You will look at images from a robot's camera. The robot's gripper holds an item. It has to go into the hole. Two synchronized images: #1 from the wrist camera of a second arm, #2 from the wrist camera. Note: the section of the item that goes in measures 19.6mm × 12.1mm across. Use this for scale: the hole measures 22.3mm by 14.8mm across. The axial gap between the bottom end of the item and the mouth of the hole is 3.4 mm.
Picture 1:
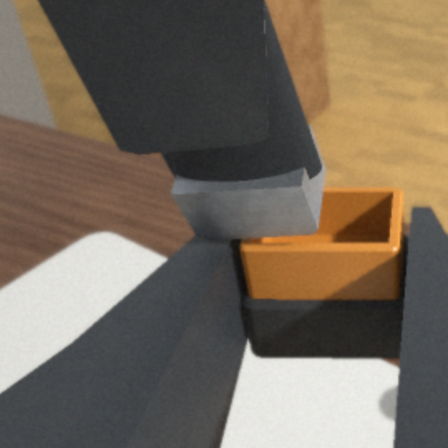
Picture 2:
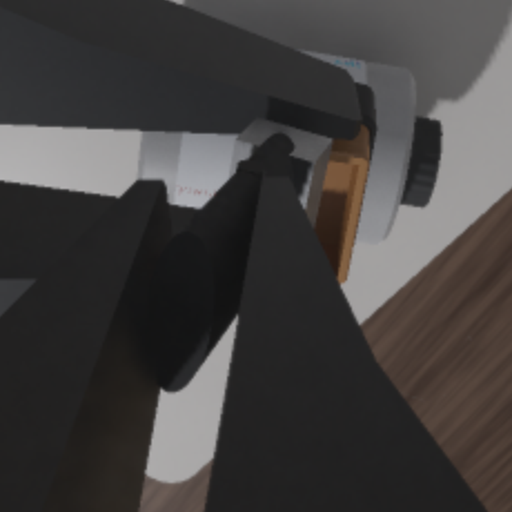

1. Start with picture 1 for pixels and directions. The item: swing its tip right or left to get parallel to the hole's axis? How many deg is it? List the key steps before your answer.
Tip at (266, 211)
10 mm back along its center line: (247, 170)
If it were straight, that would be at (257, 158)
The difference has a component of 11.4 px left
At about 6.67 px/mm, that's 11.4 / 6.67 = 1.7 mm
Its tail end leans asin(1.7 / 10) = 10° that way, so its tip points right
So: Left, 10°
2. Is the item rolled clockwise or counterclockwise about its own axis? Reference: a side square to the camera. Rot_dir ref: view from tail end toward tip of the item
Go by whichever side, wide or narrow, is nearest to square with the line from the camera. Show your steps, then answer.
Across its tip, its midline runs from (215, 214) to (318, 208)
Square to the camera, that would run from (216, 233) to (315, 189)
So it's rolled about 27° clockwise
So: Clockwise
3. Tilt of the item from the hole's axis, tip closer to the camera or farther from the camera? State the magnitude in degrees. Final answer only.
Farther, 15°
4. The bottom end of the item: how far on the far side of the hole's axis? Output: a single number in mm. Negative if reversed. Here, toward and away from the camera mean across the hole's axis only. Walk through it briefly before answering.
Picture 1: tip at (266, 211), hole at (324, 216)
Picture 2: tip at (288, 180), hole at (303, 217)
Let g be the gap along the axis, d the offset away from picture 1's camera, and s the offset to the right in picture 1
s ≈ -9.3 mm
In picture 1 it looks 1.7 mm out along the axis: 0.82 g + 0.58 d + 0.02 s = 1.7
In picture 2 it looks -2.6 mm across the axis (right is positive): 0.99 d + 0.12 s = -2.6
Solving: g = 3.4 mm, d = -1.5 mm
So: -1.5
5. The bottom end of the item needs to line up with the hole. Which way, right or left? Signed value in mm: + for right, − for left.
9.3
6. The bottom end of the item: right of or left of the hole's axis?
Left
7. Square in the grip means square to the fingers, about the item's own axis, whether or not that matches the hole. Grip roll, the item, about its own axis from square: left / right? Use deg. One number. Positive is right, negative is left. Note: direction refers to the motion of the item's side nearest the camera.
-13
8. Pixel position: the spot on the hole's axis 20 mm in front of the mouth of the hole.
(313, 108)
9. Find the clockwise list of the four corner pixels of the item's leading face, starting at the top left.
(221, 189), (321, 183), (314, 234), (209, 240)
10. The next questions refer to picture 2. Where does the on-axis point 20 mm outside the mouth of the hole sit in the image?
(300, 291)
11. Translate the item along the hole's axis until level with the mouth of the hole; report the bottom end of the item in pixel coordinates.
(289, 169)
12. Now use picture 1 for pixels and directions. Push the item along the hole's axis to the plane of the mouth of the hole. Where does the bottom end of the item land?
(269, 228)
